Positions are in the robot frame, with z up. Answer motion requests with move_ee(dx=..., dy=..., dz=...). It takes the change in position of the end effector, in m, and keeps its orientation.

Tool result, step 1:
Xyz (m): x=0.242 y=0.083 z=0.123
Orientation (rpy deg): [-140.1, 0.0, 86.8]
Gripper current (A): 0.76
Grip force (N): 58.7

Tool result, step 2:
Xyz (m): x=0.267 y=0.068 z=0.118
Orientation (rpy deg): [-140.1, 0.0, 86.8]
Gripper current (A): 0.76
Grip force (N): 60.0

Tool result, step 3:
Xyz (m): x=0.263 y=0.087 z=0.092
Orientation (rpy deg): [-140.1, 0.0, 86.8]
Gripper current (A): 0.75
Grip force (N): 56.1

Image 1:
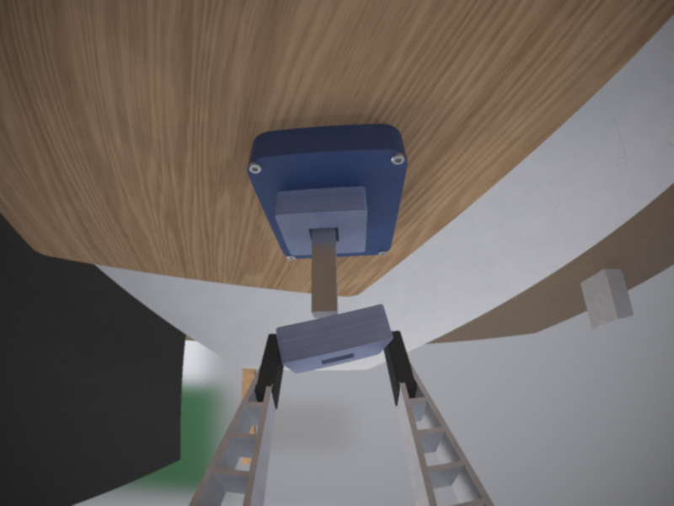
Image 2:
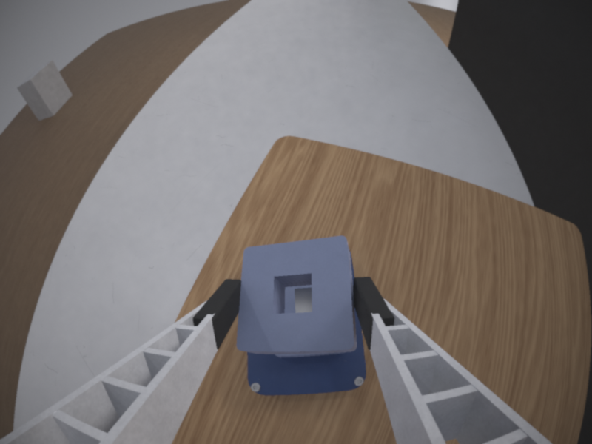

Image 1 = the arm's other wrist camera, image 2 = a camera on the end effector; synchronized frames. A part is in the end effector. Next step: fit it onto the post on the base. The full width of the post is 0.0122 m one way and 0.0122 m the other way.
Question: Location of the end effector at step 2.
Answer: x=0.267 y=0.068 z=0.118
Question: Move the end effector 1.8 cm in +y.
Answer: move_ee(dx=0.000, dy=0.018, dz=0.000)
